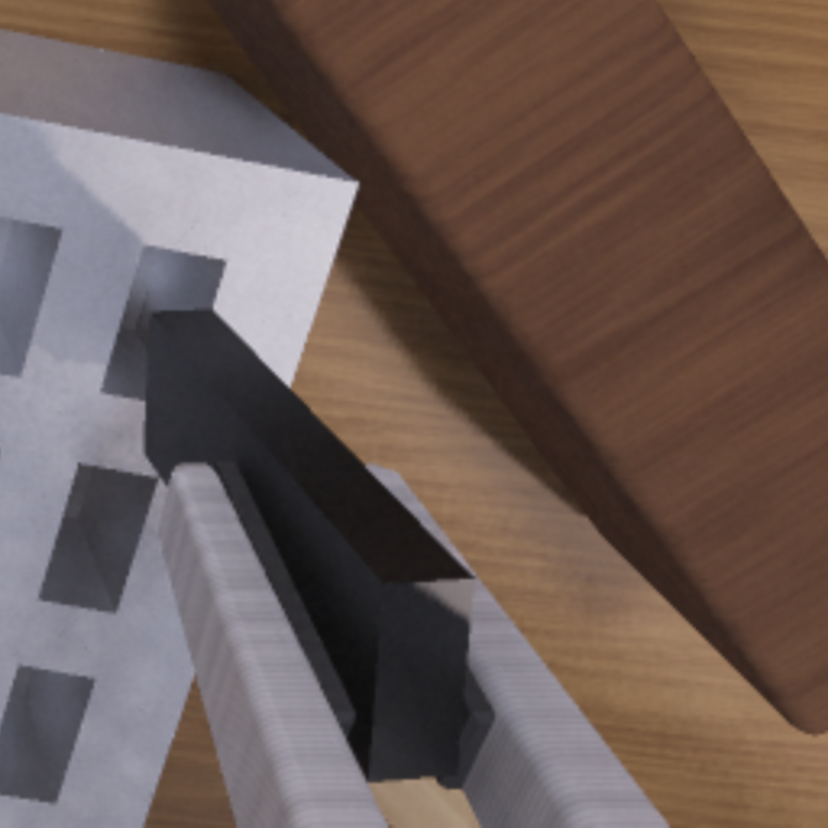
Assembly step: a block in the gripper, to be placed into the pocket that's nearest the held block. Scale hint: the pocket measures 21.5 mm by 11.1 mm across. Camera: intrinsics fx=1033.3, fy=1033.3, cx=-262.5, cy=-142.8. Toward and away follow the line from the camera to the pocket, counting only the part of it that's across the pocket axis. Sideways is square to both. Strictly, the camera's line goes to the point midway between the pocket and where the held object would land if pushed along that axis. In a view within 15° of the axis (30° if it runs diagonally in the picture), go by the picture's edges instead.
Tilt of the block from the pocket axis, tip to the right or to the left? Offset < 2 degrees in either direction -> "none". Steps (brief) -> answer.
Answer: Tip at (177, 380)
30 mm back along its center line: (338, 579)
If it were straight, that would be at (311, 596)
The difference has a component of 31.5 px to the right
At about 10.77 px/mm, that's 31.5 / 10.77 = 2.9 mm
Its rear end leans asin(2.9 / 30) = 6° that way, so its tip points to the left
Answer: left

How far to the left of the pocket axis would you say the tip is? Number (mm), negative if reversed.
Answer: 2.0

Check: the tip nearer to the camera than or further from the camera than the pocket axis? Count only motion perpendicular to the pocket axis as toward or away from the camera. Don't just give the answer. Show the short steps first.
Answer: Tip at (177, 380), pocket at (162, 327)
Gap along the axis ≈ 7.1 mm
Pushed straight in, it lands at (154, 343)
Its miss has a component of 10.3 px further from the camera
Scale that way ≈ 6.98 px/mm
Offset = 10.3 / 6.98 = 1.5 mm
Answer: further

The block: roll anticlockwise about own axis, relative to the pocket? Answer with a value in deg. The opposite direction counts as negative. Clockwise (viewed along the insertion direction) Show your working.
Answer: Across its tip, its midline runs from (146, 382) to (209, 379)
Matched to the pocket, that would run from (147, 376) to (208, 385)
So it's rolled about 12° anticlockwise
Answer: 12

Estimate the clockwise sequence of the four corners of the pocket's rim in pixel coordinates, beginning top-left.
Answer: (143, 244), (227, 260), (181, 408), (99, 392)

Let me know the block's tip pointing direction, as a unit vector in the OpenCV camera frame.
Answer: [-0.08, -0.12, 0.99]

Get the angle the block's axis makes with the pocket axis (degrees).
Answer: 6 degrees
